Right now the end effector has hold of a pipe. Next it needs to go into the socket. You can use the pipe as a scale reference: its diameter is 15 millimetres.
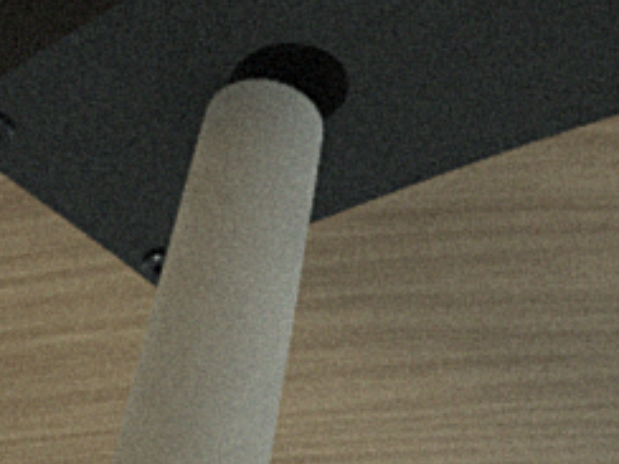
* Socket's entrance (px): (288, 87)
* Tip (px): (263, 125)
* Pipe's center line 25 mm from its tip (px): (234, 264)
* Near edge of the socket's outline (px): (284, 43)
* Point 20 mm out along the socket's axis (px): (302, 204)
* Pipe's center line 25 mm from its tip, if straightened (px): (277, 279)
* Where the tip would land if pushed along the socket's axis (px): (262, 109)
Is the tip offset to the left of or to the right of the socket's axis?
Left
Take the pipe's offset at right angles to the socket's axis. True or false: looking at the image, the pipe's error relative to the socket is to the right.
False
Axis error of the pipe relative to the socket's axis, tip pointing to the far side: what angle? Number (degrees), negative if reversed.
7
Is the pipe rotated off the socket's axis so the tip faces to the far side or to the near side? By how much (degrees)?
Far side, 7°
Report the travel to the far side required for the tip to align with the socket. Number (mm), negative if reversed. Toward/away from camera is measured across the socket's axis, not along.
-3.7
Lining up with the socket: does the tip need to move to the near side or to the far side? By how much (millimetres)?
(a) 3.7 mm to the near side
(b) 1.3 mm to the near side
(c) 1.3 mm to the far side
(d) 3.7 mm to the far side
a
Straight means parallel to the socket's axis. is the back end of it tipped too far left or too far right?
left
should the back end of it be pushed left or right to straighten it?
right
